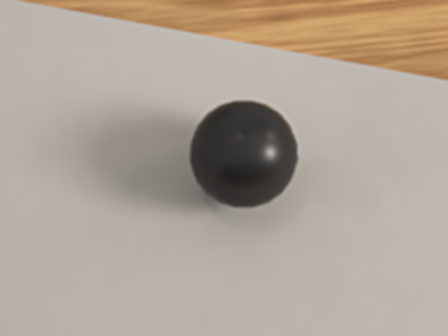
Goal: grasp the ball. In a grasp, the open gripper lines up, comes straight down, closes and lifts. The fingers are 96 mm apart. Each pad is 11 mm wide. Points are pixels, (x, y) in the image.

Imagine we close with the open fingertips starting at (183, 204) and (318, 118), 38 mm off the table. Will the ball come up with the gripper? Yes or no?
Yes
